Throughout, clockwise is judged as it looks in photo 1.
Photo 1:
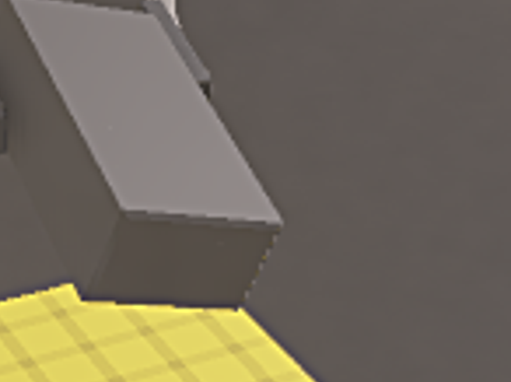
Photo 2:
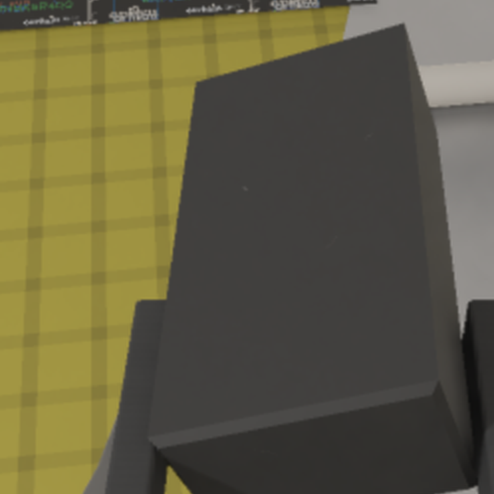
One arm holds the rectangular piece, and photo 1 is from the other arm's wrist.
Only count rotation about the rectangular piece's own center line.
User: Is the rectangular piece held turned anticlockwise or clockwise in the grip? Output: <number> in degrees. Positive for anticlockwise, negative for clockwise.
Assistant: -18

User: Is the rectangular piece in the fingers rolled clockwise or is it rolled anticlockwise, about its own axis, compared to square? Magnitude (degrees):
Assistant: 18 deg clockwise

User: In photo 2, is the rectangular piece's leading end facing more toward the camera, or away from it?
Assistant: away
